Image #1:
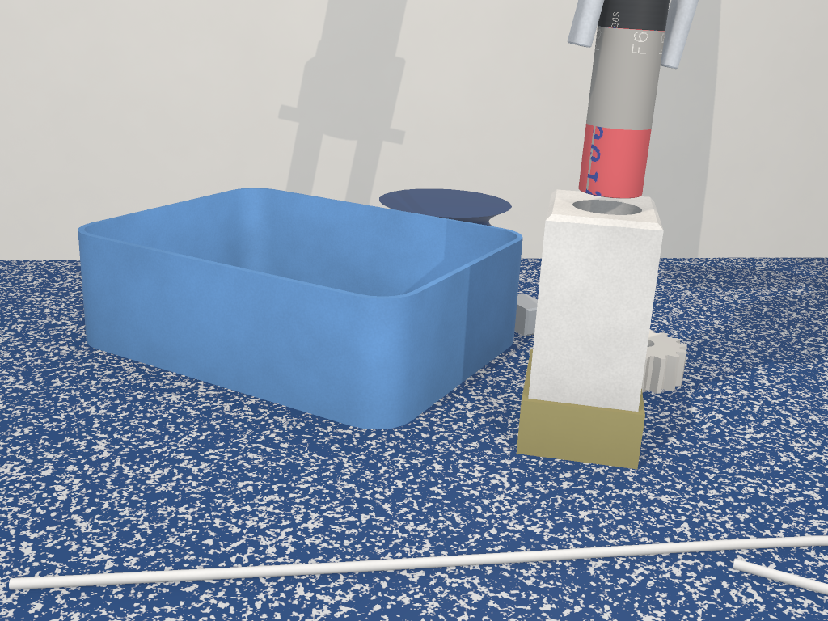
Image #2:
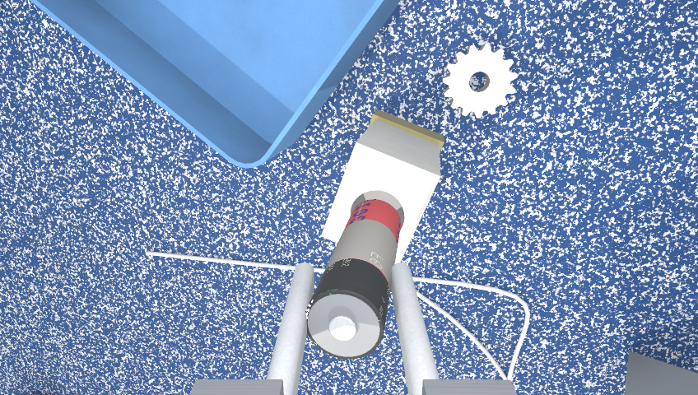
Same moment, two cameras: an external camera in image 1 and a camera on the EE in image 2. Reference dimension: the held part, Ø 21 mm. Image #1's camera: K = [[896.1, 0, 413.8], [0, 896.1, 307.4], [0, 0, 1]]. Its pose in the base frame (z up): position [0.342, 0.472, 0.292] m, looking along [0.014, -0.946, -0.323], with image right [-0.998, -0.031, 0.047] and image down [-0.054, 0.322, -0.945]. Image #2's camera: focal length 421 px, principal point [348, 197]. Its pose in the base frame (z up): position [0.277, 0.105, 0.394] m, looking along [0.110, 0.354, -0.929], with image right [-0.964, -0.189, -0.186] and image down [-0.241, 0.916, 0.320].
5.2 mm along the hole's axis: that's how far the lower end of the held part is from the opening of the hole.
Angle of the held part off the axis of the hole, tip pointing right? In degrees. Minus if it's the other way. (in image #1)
-0.6
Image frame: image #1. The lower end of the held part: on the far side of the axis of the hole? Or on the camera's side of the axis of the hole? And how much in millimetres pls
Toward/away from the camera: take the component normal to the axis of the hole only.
camera's side, 0.9 mm
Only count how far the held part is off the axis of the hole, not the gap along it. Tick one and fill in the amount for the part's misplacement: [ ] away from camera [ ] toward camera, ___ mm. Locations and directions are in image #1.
Toward camera, 0.9 mm
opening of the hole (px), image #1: [607, 207]
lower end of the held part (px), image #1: [610, 192]
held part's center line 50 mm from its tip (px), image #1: [630, 36]
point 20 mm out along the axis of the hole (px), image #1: [614, 147]
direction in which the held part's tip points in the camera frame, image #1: [-0.06, 0.94, 0.32]
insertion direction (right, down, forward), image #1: [-0.05, 0.95, 0.32]
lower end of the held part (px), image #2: [375, 223]
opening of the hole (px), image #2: [376, 216]
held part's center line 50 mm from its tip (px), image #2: [355, 286]
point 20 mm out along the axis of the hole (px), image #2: [370, 235]
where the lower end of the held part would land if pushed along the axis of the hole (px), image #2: [376, 218]
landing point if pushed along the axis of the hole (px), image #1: [608, 207]
